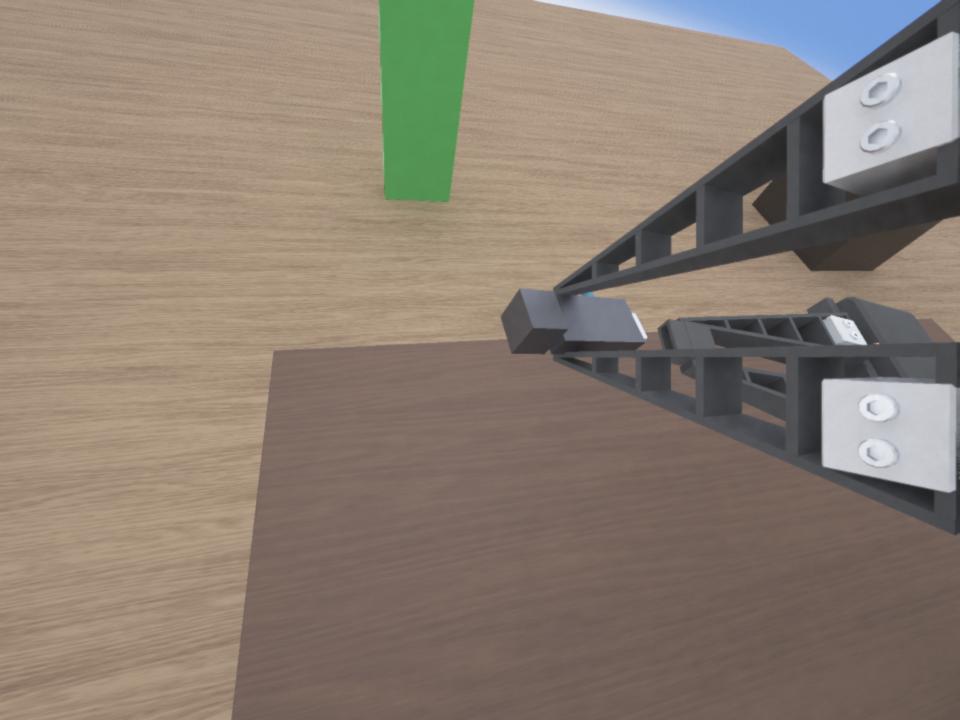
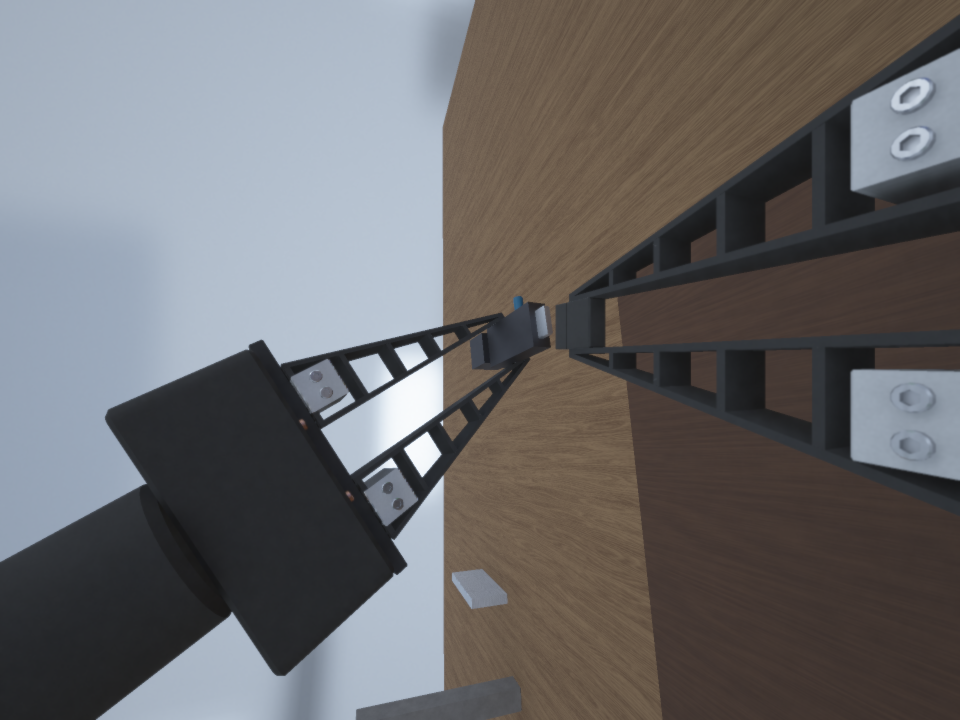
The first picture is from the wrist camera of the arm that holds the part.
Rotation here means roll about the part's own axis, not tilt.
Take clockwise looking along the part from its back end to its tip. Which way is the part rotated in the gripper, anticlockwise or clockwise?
Anticlockwise
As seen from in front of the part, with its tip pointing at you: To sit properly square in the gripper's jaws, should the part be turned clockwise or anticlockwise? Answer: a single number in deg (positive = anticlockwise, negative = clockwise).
31
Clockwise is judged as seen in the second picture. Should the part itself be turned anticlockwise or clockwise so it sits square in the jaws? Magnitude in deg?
31° anticlockwise
